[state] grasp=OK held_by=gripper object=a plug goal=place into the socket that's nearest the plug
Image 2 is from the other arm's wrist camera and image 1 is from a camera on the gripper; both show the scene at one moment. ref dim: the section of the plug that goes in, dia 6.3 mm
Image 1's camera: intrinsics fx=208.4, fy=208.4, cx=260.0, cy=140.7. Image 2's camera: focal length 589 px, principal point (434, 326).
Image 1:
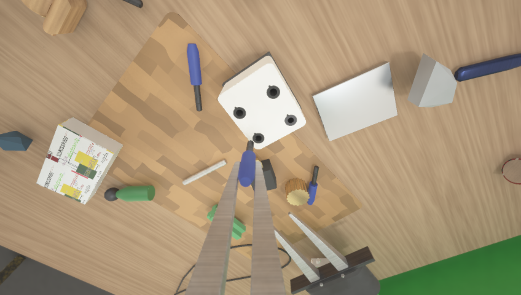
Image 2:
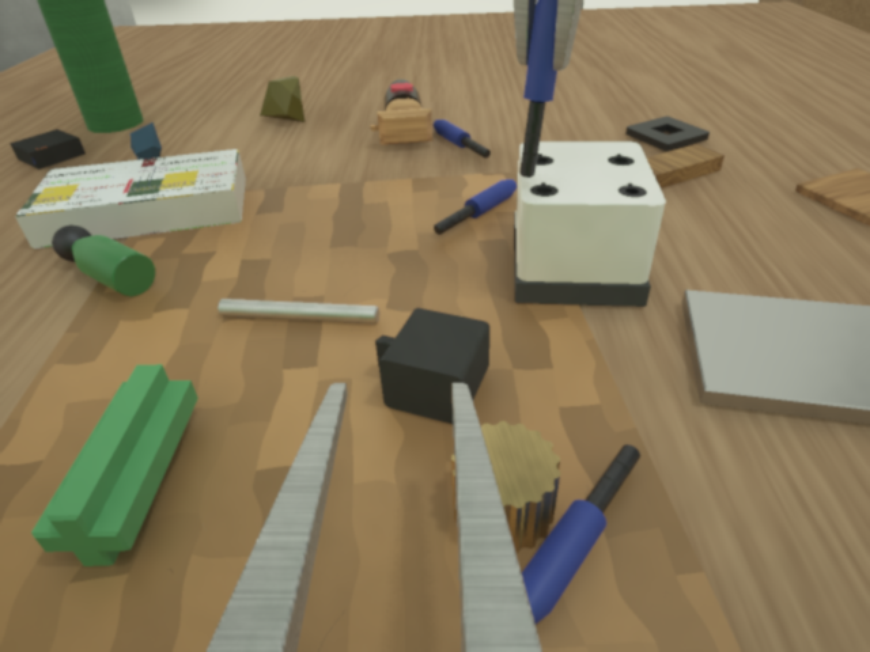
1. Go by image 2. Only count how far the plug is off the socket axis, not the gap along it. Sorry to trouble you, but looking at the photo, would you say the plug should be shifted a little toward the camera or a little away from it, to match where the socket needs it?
toward
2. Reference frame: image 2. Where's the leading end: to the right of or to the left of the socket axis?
Left
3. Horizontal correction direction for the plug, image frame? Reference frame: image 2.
right
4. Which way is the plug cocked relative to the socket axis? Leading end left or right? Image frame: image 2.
Left
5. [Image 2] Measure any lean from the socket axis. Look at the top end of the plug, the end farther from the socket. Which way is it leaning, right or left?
Right
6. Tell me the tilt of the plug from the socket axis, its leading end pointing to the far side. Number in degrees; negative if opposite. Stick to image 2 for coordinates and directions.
-8.7
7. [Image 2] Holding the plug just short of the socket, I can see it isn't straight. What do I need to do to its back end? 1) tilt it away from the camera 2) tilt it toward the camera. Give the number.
2
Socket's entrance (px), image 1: (258, 138)
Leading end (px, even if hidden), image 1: (250, 143)
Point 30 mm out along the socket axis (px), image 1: (258, 156)
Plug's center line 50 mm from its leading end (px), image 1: (247, 168)
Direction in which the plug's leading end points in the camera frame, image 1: [0.00, -0.36, 0.93]
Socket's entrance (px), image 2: (544, 190)
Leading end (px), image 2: (526, 176)
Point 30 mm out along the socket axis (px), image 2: (550, 117)
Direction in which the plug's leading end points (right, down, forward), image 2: [-0.07, 0.86, 0.50]
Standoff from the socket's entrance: 5 mm
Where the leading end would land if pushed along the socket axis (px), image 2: (526, 187)
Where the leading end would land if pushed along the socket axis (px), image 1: (250, 140)
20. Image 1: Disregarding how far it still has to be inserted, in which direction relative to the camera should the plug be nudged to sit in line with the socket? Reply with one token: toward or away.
toward
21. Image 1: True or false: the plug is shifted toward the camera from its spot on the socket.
False
